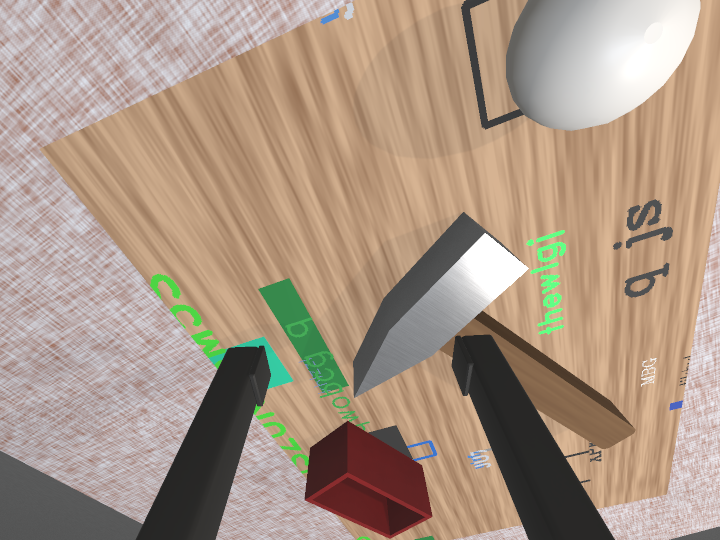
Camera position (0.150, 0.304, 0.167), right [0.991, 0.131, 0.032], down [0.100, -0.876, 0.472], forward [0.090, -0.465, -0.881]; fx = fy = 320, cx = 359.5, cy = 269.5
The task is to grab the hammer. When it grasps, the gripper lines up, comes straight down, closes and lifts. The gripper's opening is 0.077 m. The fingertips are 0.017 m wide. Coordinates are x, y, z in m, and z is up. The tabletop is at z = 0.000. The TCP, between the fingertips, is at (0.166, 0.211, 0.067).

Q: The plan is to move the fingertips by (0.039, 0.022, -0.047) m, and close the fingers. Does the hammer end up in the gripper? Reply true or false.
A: false

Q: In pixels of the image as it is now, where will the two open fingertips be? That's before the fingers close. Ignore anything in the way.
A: (363, 269) and (509, 262)

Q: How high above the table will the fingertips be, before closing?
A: 0.020 m
